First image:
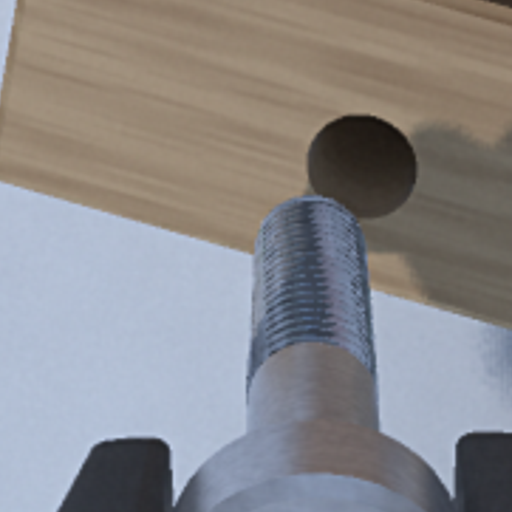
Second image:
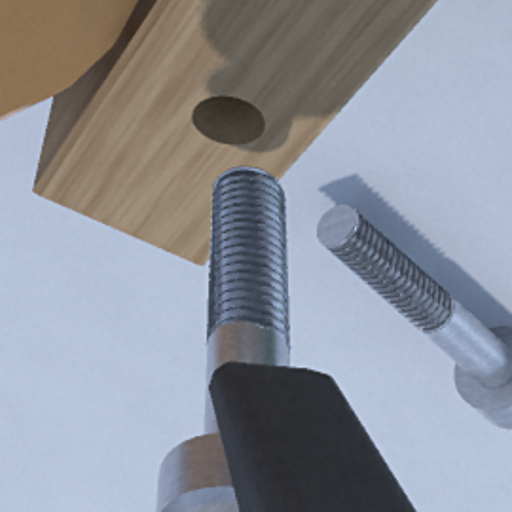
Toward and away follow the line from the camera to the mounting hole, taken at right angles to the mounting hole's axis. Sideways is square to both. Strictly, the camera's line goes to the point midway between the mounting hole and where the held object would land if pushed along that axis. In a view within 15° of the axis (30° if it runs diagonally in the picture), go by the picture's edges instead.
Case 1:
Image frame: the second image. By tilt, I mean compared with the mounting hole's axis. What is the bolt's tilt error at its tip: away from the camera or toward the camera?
The tip is off by 10.4° away from the camera.

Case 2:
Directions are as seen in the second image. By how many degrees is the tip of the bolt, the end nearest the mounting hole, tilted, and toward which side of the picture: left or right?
2.0° to the left

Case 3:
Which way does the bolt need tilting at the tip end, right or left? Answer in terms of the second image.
Right

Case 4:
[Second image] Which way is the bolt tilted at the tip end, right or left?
Left

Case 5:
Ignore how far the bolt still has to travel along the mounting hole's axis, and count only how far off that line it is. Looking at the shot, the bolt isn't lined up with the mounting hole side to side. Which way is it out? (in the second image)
Right

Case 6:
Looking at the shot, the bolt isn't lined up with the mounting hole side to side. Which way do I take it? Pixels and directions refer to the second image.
Left

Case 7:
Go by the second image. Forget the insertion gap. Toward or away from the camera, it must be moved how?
Toward the camera

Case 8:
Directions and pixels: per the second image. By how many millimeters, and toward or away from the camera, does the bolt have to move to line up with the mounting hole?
3.0 mm toward the camera.
